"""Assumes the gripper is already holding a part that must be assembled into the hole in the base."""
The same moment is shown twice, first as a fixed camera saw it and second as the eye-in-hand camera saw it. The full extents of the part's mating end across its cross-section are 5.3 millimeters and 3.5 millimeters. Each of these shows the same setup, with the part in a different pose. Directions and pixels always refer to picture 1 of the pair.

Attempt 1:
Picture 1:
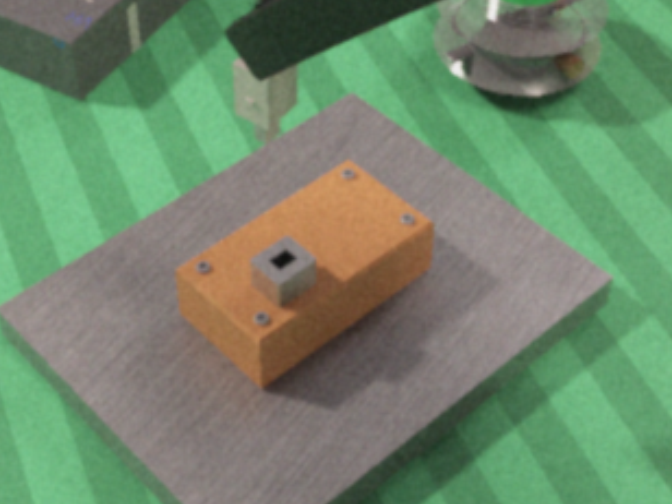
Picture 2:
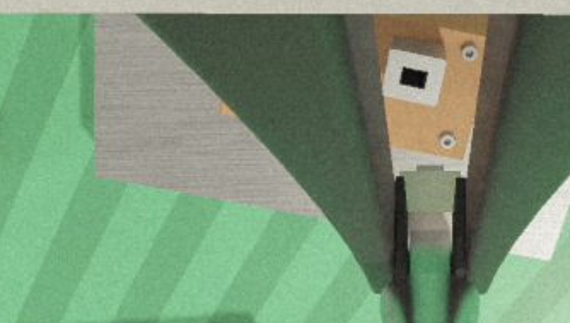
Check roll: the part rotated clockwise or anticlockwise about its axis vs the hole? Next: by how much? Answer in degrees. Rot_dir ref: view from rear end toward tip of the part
anticlockwise, 12 degrees
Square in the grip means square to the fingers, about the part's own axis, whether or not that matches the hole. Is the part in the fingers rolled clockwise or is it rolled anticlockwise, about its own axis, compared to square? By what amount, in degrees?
0 degrees
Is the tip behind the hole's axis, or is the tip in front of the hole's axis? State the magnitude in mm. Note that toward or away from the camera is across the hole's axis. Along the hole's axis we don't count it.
in front, 2.8 mm

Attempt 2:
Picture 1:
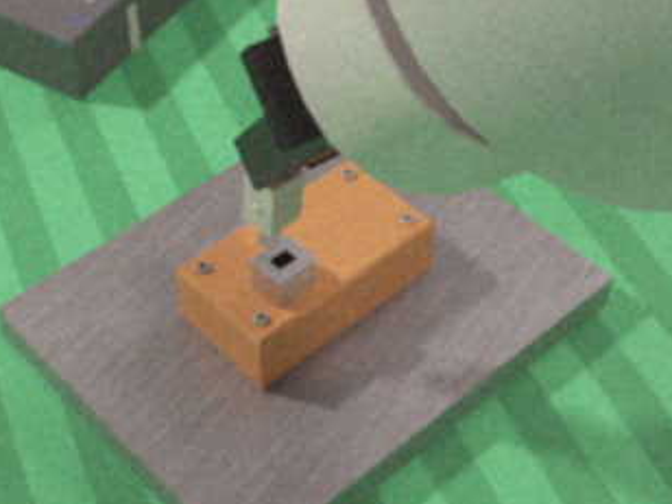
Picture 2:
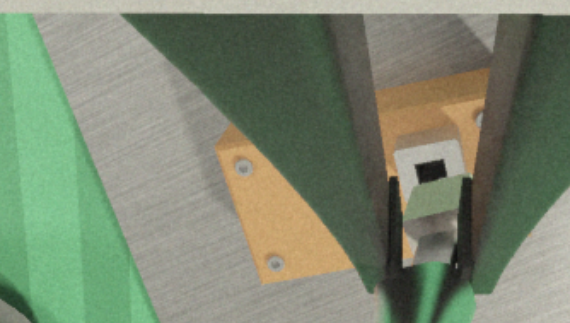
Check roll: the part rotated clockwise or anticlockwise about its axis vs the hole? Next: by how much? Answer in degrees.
anticlockwise, 5 degrees
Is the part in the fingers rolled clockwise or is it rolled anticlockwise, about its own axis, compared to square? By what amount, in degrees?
anticlockwise, 18 degrees
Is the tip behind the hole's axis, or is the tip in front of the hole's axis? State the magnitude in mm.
in front, 3.8 mm

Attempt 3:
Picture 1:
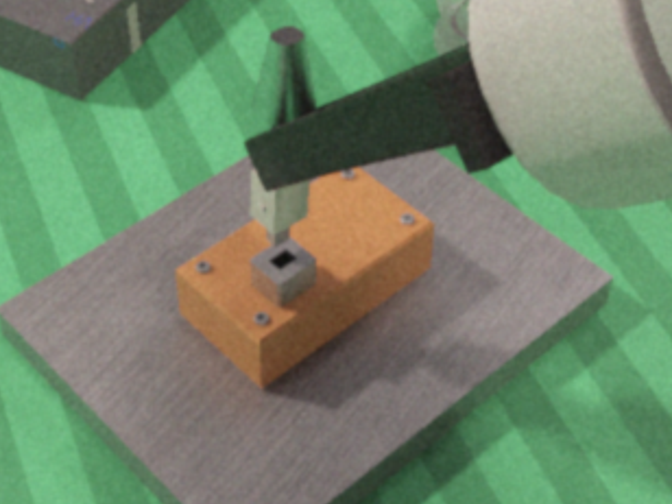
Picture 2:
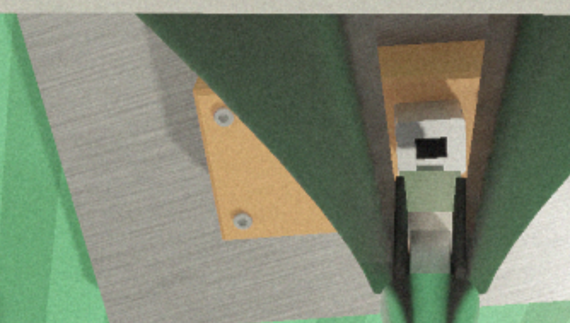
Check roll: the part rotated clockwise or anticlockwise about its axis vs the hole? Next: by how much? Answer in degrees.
clockwise, 2 degrees
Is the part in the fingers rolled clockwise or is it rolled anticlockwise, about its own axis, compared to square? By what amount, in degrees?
0 degrees
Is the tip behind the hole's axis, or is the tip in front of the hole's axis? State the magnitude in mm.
behind, 2.5 mm

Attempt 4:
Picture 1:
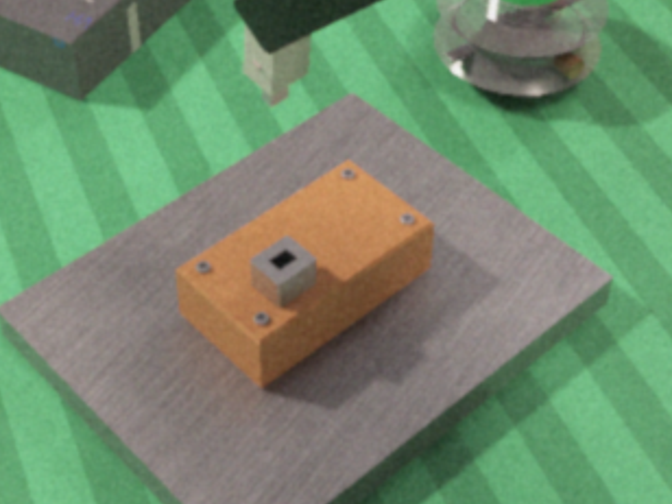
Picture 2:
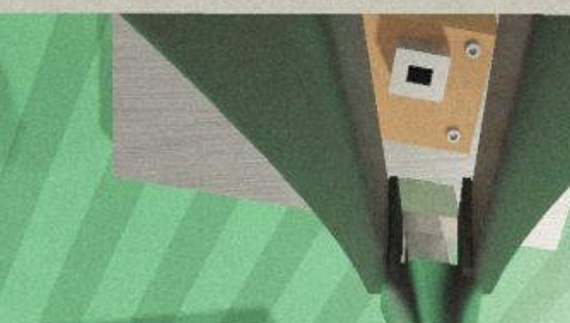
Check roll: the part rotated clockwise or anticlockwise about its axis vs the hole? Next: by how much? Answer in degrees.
0 degrees
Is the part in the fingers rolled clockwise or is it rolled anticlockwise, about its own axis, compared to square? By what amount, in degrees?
clockwise, 11 degrees
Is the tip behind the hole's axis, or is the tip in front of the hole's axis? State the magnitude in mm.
behind, 0.6 mm
